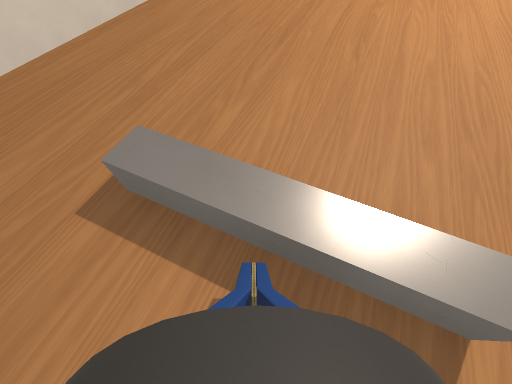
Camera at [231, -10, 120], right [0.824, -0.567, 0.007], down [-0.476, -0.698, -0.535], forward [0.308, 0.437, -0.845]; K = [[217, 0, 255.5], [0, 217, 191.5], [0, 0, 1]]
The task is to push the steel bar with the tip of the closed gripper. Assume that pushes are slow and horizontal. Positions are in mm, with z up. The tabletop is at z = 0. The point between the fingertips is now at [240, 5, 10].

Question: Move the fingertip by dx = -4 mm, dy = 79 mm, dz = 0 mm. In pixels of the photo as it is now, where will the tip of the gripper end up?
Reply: [176, 176]

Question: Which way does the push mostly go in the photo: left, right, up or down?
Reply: up

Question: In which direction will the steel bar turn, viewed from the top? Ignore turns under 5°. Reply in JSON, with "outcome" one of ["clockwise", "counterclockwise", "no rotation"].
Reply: {"outcome": "clockwise"}

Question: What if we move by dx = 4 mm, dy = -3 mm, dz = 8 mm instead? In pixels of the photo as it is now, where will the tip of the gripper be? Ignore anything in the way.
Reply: [265, 282]
